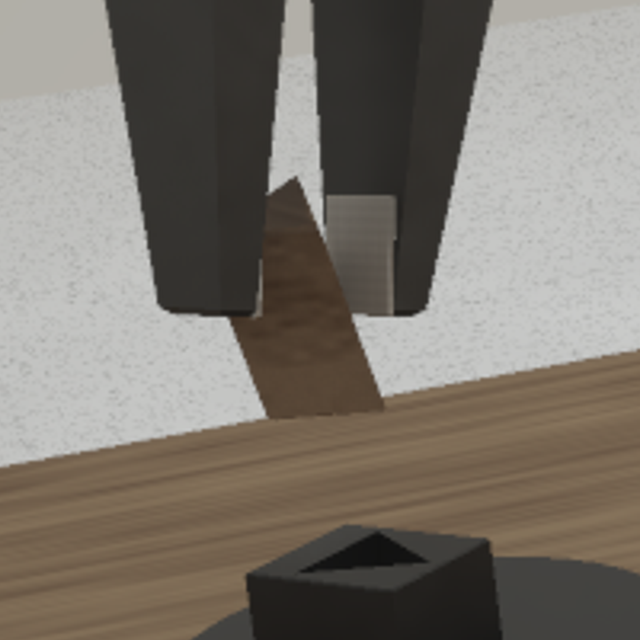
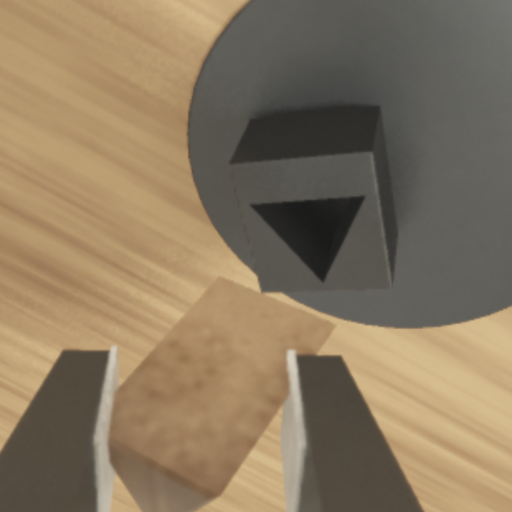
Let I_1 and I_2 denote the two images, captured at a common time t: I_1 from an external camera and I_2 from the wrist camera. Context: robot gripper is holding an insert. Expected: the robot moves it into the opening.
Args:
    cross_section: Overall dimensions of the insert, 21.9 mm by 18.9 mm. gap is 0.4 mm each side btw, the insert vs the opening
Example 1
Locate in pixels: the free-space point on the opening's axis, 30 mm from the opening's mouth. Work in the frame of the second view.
x=286, y=327
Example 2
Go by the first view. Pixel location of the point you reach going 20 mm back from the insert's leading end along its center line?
x=302, y=296
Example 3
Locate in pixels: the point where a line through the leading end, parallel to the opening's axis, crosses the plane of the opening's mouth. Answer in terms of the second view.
x=303, y=230
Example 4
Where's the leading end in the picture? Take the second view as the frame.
x=277, y=323
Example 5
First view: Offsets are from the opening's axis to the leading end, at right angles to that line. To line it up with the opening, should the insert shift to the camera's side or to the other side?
the other side
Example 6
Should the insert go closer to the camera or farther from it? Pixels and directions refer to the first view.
Farther
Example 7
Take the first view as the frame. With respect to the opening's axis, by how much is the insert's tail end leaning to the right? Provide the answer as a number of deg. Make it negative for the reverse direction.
-11.4
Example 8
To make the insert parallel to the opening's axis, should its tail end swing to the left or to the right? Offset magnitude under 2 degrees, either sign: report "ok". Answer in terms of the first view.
Right
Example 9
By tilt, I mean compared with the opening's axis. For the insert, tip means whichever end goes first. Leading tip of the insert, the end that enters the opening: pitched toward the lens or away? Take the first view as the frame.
Away
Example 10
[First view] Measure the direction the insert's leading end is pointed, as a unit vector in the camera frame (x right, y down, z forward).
[0.30, 0.83, 0.47]
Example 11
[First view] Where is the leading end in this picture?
x=340, y=396
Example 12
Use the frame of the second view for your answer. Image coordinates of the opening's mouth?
x=312, y=229
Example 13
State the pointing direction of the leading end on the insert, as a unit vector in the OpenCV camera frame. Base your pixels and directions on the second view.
[0.51, -0.54, 0.68]
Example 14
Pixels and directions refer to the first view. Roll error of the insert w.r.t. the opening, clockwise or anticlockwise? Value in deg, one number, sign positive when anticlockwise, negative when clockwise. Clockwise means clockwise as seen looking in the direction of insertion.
-15.0
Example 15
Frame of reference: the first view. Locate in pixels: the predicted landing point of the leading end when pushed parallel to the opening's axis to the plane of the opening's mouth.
x=361, y=559
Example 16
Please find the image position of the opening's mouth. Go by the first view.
x=367, y=555
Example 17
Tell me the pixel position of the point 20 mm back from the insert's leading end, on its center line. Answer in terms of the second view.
x=213, y=406
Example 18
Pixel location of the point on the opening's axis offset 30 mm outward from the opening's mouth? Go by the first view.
x=344, y=385
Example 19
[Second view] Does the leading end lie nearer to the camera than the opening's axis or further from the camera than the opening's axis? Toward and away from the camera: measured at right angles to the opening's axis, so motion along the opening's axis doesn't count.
Further
